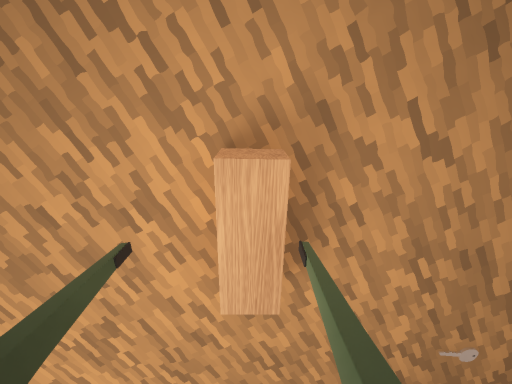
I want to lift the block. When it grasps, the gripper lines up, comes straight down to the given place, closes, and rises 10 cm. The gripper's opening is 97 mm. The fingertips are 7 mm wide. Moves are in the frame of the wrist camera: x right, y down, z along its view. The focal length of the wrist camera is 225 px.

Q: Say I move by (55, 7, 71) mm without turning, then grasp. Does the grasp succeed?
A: No

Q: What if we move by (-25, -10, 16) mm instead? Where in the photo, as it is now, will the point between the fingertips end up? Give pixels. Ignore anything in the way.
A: (181, 224)

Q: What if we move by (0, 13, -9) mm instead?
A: (212, 274)
